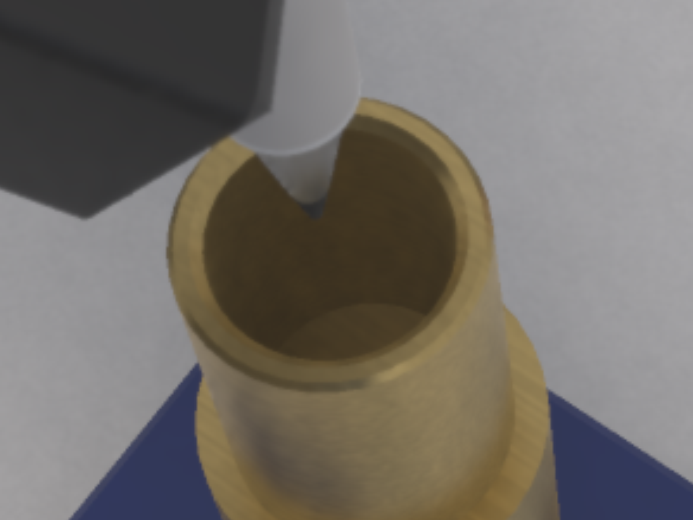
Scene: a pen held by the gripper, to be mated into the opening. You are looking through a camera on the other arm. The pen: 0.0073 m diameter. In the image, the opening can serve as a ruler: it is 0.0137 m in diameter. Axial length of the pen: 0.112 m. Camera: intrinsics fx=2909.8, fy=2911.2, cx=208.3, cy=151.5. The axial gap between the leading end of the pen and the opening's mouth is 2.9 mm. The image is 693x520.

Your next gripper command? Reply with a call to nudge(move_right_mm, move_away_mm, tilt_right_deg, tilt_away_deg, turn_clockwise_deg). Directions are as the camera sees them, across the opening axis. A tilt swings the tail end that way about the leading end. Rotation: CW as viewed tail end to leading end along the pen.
nudge(0.3, -0.1, 0, 0, 0)
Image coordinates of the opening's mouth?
[327, 237]
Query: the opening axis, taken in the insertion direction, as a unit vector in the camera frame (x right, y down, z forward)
[0.14, 0.45, 0.88]
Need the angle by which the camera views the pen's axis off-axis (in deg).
26°
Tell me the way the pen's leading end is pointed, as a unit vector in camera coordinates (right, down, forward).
[0.14, 0.45, 0.88]
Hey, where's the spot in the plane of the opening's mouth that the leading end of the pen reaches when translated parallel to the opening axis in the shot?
[321, 236]
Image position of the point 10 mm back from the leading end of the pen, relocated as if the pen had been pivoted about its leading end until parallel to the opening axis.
[293, 125]
